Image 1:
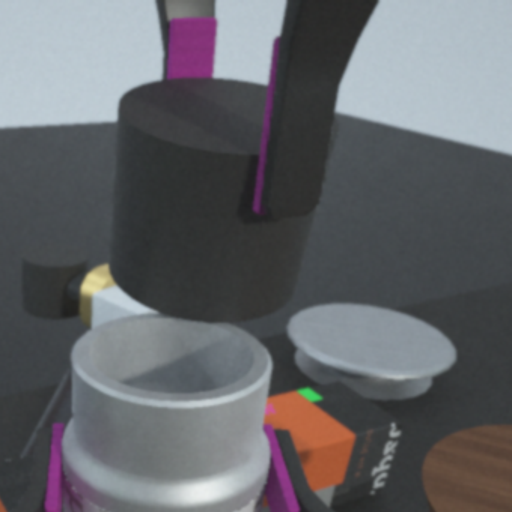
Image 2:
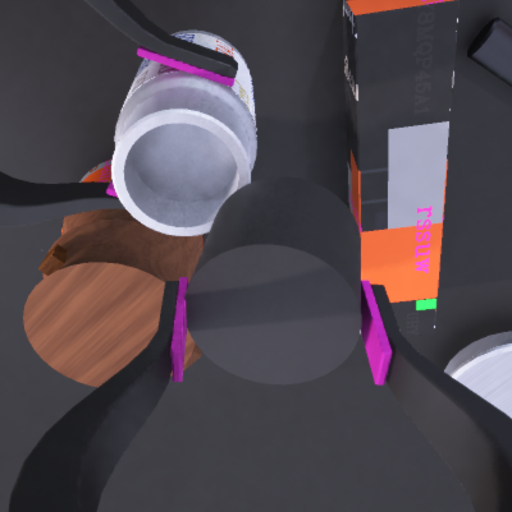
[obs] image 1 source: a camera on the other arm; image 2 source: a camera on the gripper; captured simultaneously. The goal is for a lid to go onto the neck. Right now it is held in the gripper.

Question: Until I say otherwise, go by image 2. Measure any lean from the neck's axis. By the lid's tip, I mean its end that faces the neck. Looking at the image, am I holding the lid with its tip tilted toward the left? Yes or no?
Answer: No

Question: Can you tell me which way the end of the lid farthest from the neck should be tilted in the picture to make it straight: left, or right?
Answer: Right

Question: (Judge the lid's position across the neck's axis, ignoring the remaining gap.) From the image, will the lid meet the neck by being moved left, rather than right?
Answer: Yes

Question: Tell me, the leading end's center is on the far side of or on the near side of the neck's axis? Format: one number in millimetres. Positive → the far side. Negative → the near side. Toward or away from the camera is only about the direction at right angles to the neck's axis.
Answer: +16.4

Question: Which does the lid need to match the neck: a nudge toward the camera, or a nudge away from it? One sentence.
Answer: It needs a nudge toward the camera.
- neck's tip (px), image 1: (171, 352)
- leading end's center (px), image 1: (201, 270)
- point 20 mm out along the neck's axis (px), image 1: (178, 230)
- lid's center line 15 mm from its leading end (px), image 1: (213, 197)
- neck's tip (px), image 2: (181, 178)
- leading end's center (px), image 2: (284, 244)
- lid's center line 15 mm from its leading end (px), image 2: (278, 279)
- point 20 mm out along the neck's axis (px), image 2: (174, 221)
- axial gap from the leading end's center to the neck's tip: 3.1 mm
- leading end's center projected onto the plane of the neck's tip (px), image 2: (283, 237)
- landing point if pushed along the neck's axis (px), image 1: (200, 286)

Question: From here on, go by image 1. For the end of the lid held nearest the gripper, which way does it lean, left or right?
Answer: right

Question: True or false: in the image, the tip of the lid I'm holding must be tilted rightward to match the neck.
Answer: True
